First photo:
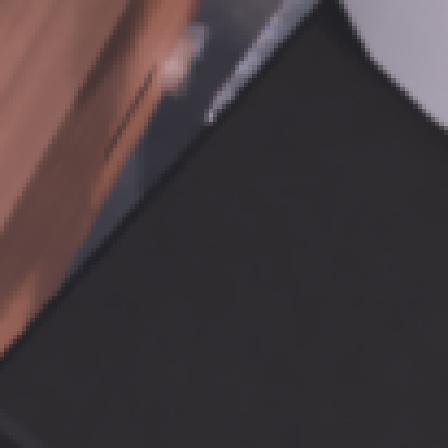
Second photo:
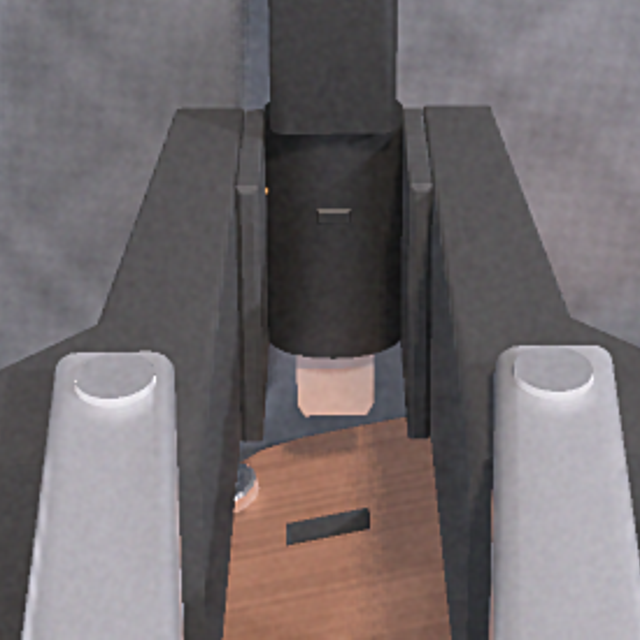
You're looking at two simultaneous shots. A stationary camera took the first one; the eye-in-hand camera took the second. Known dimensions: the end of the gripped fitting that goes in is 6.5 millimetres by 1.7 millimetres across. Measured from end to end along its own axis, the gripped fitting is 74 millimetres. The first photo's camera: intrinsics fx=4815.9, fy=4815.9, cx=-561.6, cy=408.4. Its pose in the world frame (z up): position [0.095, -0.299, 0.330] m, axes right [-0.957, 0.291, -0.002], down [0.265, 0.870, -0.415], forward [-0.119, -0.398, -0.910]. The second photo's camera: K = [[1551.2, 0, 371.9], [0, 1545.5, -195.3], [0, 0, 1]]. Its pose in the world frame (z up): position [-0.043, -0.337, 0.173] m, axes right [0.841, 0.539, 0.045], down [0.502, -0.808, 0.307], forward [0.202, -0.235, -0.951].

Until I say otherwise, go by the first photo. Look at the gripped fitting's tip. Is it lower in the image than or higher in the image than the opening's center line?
Lower
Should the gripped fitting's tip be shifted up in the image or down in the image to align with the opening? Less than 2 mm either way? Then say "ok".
Up
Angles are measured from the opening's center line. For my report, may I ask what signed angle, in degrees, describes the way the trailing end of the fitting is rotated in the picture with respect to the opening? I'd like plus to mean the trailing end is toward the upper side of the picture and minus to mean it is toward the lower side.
-12°
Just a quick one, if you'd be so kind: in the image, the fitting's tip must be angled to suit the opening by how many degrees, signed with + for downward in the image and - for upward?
+12°
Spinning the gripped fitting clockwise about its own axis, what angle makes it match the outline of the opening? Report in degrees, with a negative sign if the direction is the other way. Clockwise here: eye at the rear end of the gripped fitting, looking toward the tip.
-1
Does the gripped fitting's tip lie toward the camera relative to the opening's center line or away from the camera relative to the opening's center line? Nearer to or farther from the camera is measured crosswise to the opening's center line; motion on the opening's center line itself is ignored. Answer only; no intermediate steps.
Away
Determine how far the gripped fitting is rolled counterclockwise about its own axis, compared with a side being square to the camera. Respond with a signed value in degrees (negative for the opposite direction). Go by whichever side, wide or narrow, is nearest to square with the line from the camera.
-27
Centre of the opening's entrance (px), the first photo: (129, 114)
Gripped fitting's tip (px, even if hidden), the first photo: (245, 234)
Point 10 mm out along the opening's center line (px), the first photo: (274, 182)
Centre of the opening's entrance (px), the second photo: (328, 526)
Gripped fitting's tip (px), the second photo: (335, 410)
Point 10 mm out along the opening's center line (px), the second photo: (303, 434)
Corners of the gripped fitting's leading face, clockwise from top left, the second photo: (305, 405), (365, 404), (366, 414), (304, 415)
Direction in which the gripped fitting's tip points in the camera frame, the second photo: [0.00, 0.97, 0.24]
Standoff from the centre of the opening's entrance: 10 mm
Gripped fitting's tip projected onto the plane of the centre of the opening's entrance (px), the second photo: (358, 498)
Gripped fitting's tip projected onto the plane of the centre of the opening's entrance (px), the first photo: (105, 168)
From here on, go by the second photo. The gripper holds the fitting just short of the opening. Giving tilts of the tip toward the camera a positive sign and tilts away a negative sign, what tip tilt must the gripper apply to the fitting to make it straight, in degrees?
-2°
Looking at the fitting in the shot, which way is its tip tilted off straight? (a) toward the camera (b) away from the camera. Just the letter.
a
